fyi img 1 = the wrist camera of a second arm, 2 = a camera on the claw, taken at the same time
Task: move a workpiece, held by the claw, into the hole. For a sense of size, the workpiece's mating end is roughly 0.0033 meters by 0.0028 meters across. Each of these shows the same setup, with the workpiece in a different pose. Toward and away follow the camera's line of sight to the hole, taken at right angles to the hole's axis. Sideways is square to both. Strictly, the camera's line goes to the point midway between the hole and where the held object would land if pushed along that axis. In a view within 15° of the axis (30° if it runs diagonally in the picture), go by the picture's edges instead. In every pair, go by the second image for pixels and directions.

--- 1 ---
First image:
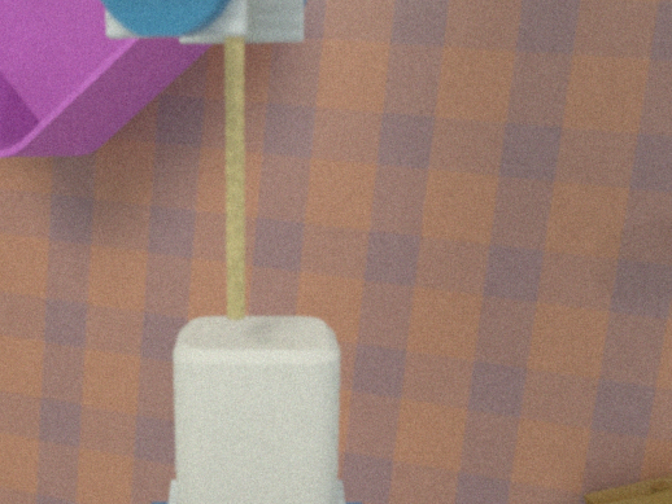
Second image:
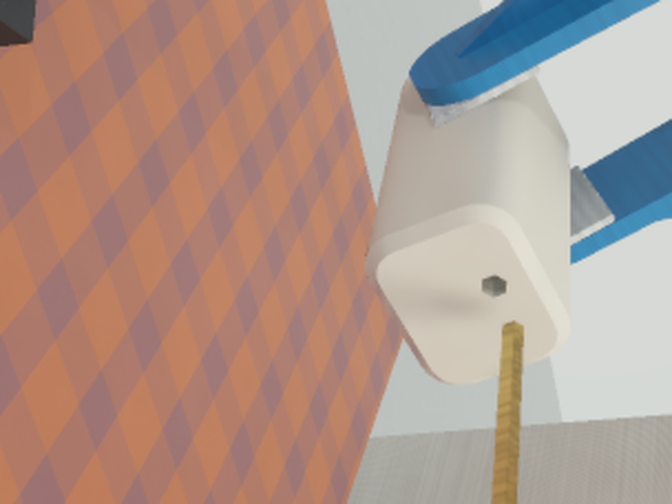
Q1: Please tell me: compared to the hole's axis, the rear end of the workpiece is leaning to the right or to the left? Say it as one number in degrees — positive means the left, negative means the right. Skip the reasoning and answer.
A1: 0
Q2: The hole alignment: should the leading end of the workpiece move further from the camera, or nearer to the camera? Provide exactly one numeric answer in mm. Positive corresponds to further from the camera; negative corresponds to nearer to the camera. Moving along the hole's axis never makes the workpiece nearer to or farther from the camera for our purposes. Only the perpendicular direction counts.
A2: -4.0
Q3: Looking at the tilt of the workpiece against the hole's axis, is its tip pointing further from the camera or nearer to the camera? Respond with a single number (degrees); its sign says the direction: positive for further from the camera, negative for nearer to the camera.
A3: 0
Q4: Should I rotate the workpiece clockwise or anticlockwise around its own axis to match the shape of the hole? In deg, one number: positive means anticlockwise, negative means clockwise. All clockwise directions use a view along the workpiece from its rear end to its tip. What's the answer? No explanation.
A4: 1
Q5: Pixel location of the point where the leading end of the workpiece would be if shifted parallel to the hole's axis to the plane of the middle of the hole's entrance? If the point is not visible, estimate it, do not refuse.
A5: (513, 311)

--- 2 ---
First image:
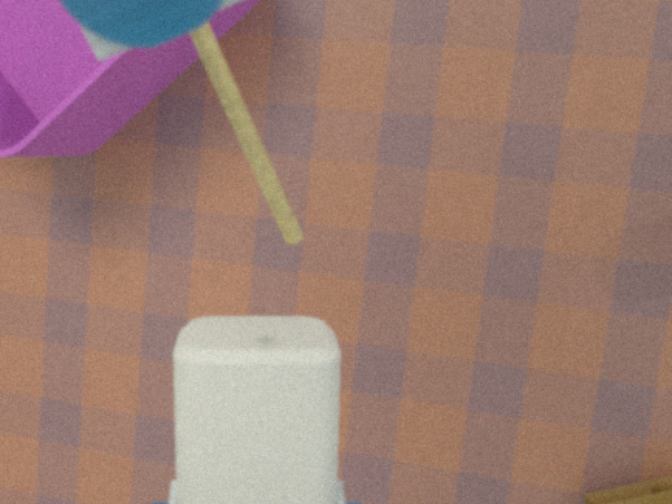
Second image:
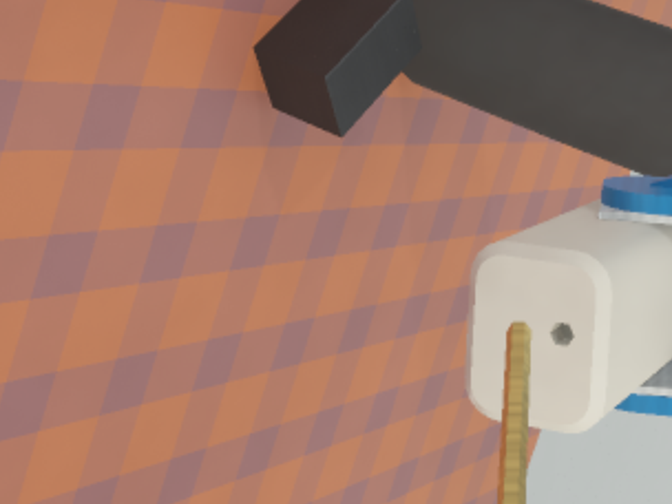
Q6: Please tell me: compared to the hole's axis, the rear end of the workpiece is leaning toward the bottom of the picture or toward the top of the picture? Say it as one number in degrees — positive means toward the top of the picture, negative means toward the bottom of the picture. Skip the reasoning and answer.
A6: -31
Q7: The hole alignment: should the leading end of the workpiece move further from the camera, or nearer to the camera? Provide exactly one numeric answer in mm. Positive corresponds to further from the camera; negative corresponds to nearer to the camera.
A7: 2.8
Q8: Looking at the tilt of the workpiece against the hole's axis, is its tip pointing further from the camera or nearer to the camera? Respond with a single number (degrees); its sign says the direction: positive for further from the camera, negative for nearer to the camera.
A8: 4
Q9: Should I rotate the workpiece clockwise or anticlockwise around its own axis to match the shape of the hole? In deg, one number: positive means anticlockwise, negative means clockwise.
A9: 0
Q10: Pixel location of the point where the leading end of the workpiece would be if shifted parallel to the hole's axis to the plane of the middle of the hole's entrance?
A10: (564, 303)

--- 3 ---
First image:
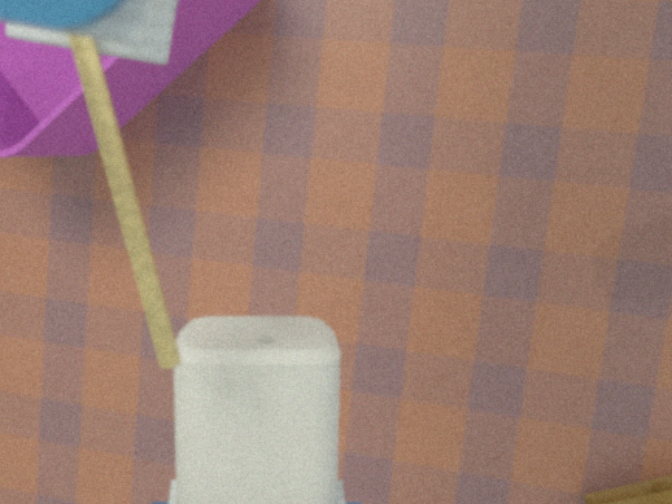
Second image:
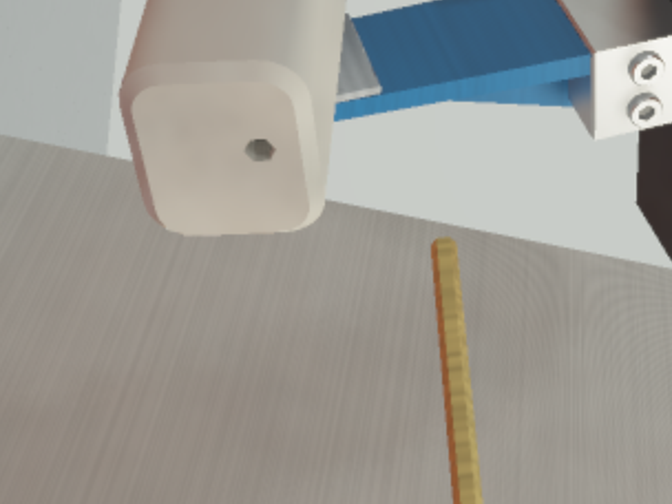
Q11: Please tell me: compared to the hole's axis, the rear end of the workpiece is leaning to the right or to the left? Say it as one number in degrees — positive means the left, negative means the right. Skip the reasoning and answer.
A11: -6
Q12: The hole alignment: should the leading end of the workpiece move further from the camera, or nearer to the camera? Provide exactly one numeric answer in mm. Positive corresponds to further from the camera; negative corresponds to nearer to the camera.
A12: -9.8
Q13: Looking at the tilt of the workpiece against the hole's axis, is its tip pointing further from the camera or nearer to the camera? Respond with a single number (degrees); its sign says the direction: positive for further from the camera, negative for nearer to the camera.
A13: -12
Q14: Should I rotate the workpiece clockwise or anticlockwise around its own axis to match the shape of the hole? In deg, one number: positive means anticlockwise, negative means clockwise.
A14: 0
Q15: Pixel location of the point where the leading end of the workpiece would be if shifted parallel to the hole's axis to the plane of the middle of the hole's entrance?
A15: (443, 224)

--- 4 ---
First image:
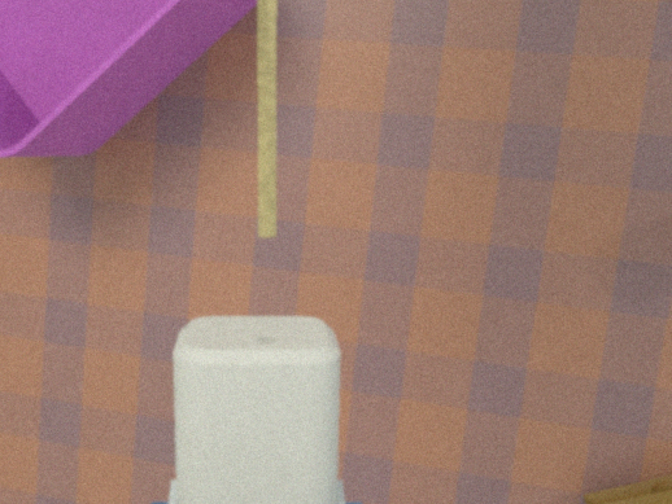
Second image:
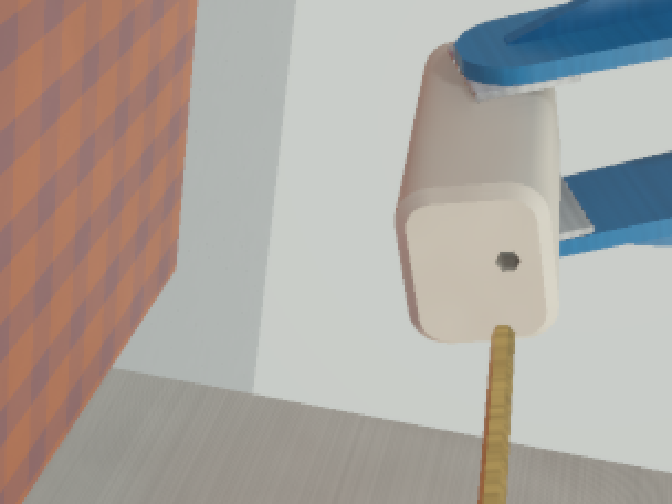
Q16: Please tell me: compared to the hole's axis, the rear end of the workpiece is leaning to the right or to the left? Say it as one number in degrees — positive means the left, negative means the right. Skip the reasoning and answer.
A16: 0
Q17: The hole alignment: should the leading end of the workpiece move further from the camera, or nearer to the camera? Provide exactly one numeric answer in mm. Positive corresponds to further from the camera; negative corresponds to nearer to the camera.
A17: 0.1
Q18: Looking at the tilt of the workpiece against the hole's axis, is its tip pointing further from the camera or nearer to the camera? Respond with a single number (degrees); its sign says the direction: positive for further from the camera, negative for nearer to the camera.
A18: 0
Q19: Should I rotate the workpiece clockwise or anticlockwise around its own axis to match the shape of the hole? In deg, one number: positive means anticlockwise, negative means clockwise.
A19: 0
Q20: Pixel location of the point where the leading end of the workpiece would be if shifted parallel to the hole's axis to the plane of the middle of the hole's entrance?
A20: (508, 260)

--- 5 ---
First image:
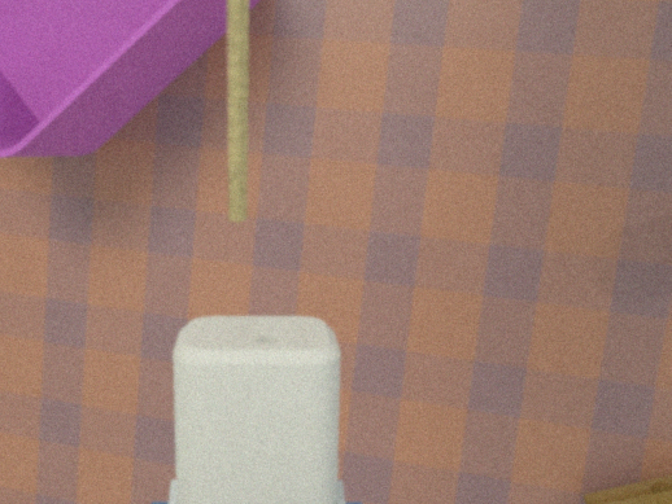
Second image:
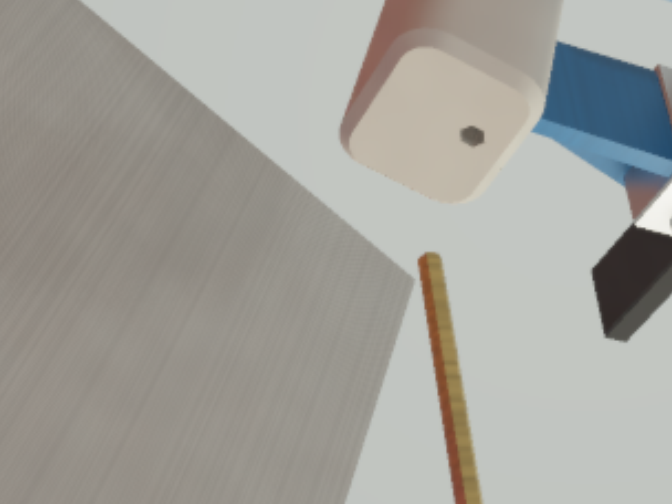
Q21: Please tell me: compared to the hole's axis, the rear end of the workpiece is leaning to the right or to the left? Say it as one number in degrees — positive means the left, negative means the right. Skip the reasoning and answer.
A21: -18
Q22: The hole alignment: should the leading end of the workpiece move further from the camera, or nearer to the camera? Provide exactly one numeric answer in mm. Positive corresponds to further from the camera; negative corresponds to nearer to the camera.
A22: -4.3
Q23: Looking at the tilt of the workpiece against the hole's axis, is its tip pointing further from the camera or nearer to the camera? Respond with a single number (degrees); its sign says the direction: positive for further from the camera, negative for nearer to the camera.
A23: -5
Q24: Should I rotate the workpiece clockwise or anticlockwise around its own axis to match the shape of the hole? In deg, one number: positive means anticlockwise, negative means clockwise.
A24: -12
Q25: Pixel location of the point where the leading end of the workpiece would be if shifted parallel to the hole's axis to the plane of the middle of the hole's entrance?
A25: (454, 156)

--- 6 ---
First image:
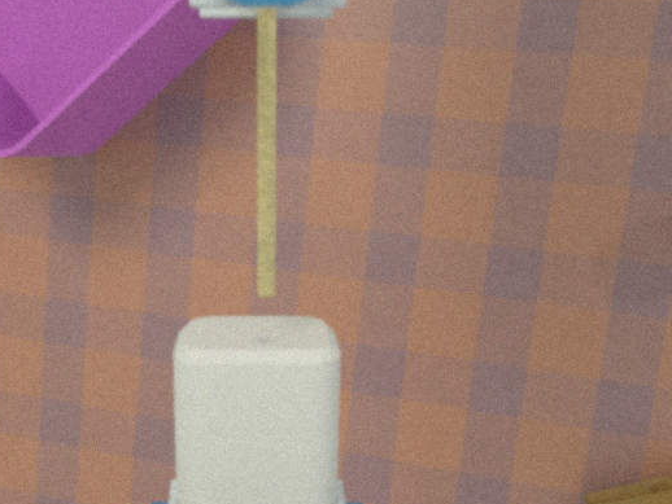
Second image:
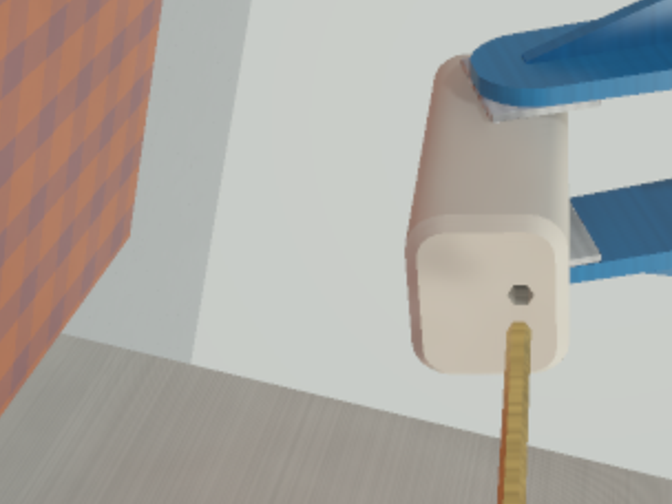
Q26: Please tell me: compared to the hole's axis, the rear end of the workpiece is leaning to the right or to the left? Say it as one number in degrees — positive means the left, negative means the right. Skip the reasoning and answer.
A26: 0
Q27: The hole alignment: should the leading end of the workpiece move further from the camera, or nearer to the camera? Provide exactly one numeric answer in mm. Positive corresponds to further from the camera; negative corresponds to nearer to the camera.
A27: 0.0
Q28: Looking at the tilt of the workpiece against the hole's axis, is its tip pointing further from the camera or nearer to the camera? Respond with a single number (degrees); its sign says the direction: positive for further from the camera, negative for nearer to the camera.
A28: 0
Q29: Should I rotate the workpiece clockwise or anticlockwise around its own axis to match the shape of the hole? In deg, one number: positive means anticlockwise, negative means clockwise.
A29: 0
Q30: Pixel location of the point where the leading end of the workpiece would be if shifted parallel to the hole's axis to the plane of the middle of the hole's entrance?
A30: (520, 295)
